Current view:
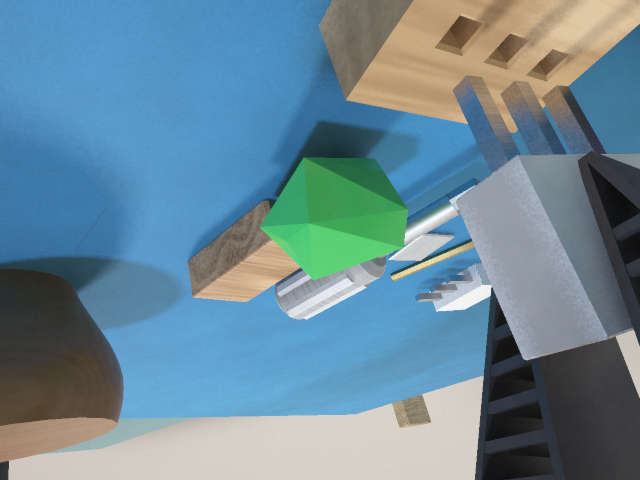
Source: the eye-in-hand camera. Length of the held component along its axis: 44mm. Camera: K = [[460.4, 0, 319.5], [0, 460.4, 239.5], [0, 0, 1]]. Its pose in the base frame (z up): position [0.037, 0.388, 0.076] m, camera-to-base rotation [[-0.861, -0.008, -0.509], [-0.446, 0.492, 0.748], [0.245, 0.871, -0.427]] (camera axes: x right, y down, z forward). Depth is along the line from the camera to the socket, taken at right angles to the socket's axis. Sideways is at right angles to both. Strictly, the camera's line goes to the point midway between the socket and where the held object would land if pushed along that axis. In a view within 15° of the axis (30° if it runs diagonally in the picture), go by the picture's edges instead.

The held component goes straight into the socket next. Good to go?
No. Swing the held component's tail end 2 degrees right and 7 degrees towards the camera, pivoting on its tip. Roll it 4 degrees clockwise, as seen from its tail end. Shift the held component 0.0023 m right and 0.0030 m towards the camera. Then slide it straight in.
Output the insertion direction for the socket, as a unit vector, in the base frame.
[0.00, 0.00, -1.00]
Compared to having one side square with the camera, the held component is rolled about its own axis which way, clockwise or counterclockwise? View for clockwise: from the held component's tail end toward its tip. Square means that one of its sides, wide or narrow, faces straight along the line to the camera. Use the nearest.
Counterclockwise
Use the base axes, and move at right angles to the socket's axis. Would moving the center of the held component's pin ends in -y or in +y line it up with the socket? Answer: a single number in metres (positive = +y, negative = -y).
-0.0033
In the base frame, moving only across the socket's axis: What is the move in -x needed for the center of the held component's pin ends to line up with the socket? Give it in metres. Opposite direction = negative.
-0.0018
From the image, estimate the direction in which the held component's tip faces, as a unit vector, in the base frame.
[0.09, -0.08, -0.99]
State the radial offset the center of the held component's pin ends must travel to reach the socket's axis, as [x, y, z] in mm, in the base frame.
[1.8, -3.3, 0.0]
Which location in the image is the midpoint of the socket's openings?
(509,51)
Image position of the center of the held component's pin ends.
(514,88)
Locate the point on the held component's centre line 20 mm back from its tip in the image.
(564,184)
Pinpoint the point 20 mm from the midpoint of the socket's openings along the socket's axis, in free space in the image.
(562,139)
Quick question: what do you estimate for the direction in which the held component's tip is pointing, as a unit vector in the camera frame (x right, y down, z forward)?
[-0.28, -0.90, 0.32]
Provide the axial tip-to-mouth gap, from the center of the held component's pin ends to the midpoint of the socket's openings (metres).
0.0051
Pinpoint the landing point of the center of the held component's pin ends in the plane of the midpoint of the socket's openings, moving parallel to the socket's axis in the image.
(502,68)
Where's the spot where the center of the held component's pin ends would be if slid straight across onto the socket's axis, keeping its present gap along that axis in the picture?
(522,72)
